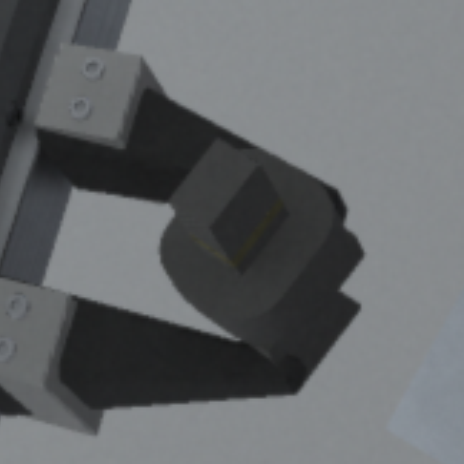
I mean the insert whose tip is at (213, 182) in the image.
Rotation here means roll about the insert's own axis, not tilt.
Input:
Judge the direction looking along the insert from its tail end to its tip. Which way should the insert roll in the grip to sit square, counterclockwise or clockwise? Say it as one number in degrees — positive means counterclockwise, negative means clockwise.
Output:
-22.1
